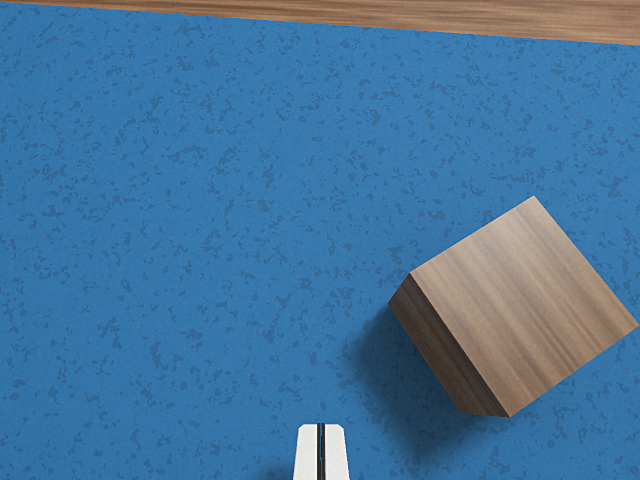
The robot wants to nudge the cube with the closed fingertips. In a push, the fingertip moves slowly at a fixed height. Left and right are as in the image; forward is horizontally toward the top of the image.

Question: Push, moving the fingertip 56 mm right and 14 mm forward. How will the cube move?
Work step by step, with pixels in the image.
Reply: The push goes from (320, 431) to (522, 374).
In the image, it goes mostly right.
The center of mass is at (494, 312). Projected to the push's height, it's at (505, 307).
The push's line passes below the center of mass.
Pushing right, below the center of mass, turns it counterclockwise.
Answer: It slides, and turns counterclockwise by about 30° (seen from above).

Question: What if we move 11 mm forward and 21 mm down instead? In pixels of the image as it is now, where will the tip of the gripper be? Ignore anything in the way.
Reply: (320, 388)

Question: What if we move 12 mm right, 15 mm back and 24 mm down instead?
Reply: (358, 479)

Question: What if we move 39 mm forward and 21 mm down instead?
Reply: (320, 300)
